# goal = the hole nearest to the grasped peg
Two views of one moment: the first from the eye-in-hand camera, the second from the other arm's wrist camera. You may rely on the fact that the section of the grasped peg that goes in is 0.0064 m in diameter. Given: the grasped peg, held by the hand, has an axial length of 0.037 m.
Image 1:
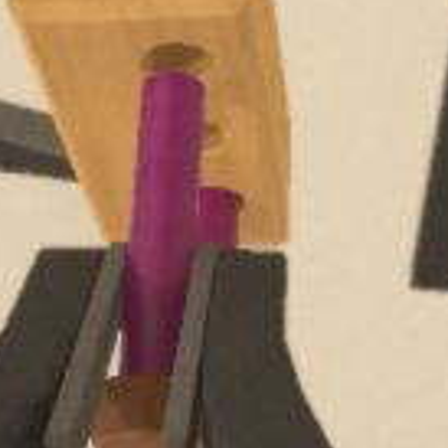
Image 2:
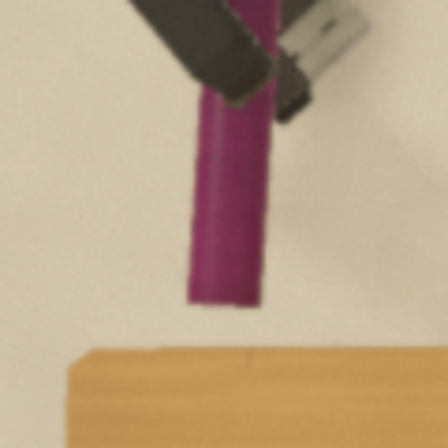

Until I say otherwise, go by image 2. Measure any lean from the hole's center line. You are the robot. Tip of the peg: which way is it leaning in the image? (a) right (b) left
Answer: b
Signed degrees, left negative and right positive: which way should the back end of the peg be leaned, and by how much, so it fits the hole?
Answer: -3°
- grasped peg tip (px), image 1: [173, 87]
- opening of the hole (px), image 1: [178, 64]
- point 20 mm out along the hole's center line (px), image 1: [166, 239]
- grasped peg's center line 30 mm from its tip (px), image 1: [153, 377]
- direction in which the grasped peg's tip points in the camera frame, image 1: [0.02, -0.86, 0.50]
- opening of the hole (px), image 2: [236, 347]
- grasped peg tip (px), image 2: [224, 307]
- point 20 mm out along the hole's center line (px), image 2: [237, 114]
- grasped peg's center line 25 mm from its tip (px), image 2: [242, 15]
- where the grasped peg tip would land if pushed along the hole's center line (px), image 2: [223, 347]
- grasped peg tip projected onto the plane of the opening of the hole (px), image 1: [175, 59]
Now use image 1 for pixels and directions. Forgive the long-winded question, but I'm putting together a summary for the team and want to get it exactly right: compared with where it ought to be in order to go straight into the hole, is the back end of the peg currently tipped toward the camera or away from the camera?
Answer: Away
